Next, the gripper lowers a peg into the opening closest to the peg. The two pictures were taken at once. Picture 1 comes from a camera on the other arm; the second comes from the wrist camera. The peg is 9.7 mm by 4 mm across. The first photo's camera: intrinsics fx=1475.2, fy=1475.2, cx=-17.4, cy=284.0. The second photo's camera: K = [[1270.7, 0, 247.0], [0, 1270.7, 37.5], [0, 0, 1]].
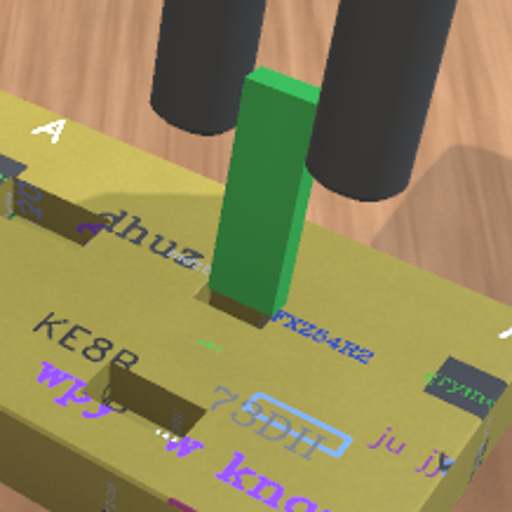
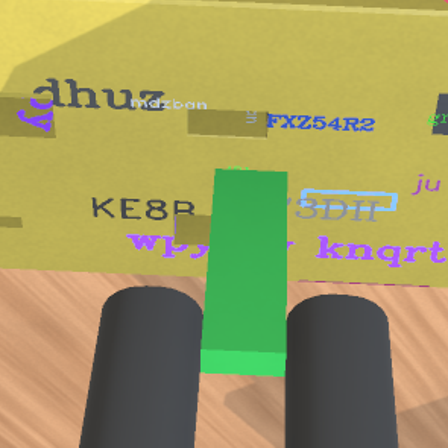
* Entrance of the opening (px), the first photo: (235, 302)
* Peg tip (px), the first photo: (246, 295)
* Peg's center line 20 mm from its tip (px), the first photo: (272, 166)
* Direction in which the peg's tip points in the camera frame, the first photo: [-0.05, 0.80, 0.59]
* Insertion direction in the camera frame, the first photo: [0.03, 0.74, 0.68]
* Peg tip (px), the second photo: (250, 181)
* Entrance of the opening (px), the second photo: (227, 124)
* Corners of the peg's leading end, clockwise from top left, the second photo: (215, 168), (287, 171), (286, 194), (214, 191)
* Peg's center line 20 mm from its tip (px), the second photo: (246, 289)
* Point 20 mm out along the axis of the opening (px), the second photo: (219, 240)
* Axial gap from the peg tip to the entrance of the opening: 6.4 mm
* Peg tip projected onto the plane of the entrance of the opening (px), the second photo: (252, 146)
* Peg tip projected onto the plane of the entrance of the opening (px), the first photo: (242, 330)
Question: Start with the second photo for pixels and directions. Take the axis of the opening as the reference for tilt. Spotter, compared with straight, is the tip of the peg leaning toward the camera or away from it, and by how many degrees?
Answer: Away from the camera, 8°
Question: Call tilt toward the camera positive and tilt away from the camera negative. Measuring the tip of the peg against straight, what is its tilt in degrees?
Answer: -8°
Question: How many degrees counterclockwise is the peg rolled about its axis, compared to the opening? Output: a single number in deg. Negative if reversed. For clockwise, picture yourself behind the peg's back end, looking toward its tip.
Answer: 0
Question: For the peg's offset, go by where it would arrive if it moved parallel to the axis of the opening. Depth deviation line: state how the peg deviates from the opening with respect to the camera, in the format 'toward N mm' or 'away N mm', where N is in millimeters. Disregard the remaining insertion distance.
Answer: away 4.2 mm
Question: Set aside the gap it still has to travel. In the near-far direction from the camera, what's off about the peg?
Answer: It's too far from the camera.
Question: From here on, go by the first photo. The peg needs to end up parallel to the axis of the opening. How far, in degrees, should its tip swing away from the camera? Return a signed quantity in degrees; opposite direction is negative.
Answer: +7
